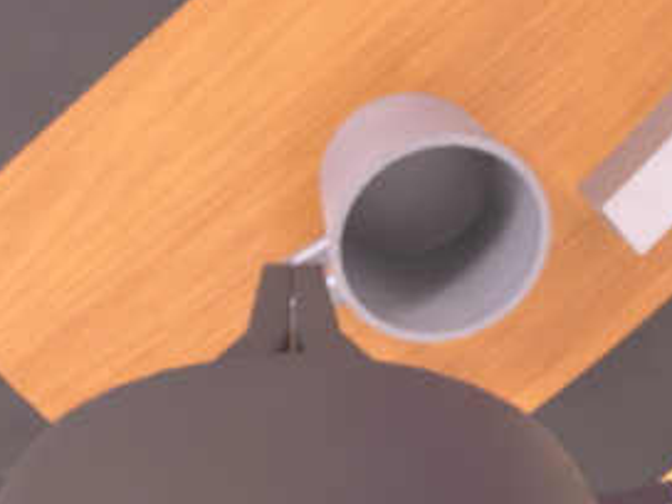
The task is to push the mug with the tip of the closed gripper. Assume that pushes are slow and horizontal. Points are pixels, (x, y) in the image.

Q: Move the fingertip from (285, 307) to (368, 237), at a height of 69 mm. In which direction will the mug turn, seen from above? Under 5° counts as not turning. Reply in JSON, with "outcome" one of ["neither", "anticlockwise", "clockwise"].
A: {"outcome": "clockwise"}
